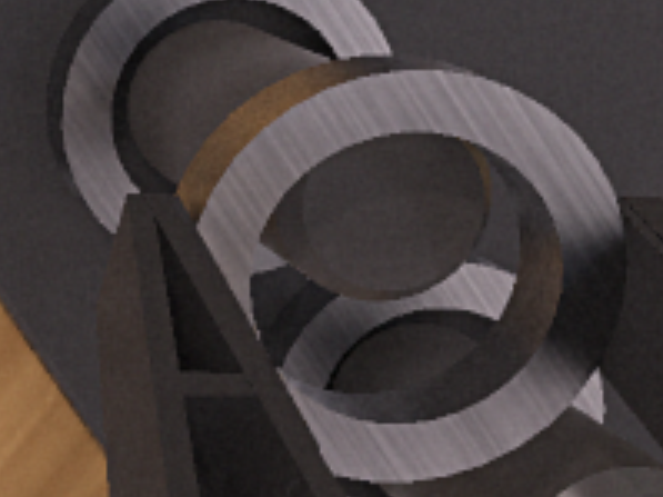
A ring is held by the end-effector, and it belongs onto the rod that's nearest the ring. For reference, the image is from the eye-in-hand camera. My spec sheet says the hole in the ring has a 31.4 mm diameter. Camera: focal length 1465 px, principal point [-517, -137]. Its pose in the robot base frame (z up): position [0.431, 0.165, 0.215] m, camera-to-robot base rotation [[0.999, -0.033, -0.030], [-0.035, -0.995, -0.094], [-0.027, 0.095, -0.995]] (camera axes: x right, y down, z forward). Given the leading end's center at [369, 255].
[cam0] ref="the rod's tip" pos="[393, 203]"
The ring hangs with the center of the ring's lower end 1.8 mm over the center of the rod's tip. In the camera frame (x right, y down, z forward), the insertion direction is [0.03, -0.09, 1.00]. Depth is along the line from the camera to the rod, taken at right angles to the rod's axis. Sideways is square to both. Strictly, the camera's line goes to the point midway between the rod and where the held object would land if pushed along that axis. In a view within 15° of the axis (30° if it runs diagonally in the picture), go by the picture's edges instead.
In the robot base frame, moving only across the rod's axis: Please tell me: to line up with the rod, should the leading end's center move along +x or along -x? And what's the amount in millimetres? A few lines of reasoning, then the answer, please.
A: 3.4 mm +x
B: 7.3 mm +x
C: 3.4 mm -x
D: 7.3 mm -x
Move toward the bottom of the picture ≈ -6.0 mm, along [-0.54, -0.84, 0.00]
Move to the far side ≈ 0.2 mm, along [0.84, -0.54, 0.00]
x: -6.0 × -0.54 + 0.2 × 0.84 = 3.4 mm
Final answer: A

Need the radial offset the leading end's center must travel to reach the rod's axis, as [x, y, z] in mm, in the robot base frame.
[3.4, 4.9, 0.0]

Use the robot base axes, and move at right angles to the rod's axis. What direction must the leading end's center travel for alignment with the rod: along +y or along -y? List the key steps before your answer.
Move toward the bottom of the picture ≈ -6.0 mm, along [-0.54, -0.84, 0.00]
Move to the far side ≈ 0.2 mm, along [0.84, -0.54, 0.00]
y: -6.0 × -0.84 + 0.2 × -0.54 = 4.9 mm
Final answer: +y

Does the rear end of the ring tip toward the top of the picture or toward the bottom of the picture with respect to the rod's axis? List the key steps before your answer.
Leading end at [369, 255]
10 mm back along its center line: [426, 294]
If it were straight, that would be at [427, 291]
The difference has a component of 3.2 px toward the bottom of the picture
At about 10.05 px/mm, that's 3.2 / 10.05 = 0.3 mm
Its rear end leans asin(0.3 / 10) = 2° that way, so its leading end points toward the top of the picture
Final answer: Down

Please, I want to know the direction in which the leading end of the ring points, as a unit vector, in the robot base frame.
[0.01, 0.03, -1.00]

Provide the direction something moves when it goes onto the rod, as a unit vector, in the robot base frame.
[0.00, 0.00, -1.00]

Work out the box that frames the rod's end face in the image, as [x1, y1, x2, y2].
[302, 116, 484, 290]

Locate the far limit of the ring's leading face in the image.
[542, 356]

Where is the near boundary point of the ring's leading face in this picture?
[195, 152]

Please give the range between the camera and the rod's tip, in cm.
18.9 cm

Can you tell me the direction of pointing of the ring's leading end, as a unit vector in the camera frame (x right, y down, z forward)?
[0.03, -0.13, 0.99]

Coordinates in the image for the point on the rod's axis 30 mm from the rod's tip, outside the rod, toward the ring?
[596, 316]

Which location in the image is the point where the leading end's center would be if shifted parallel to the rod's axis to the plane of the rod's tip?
[360, 249]

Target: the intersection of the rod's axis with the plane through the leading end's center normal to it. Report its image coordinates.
[403, 209]
